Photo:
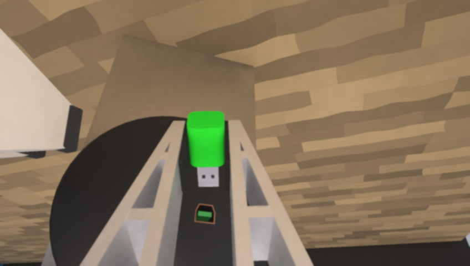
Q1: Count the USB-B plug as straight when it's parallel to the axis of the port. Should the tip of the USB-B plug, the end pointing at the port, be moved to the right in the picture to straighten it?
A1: No
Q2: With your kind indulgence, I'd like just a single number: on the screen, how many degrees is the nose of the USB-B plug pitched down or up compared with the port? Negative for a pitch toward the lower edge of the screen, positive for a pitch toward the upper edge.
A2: -22°
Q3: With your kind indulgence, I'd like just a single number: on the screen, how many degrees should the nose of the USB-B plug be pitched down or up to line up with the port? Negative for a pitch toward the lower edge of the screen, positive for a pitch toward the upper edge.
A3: +22°
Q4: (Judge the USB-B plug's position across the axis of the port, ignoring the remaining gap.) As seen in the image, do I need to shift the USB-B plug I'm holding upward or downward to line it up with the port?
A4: downward
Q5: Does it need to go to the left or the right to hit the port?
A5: right
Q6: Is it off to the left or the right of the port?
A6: left
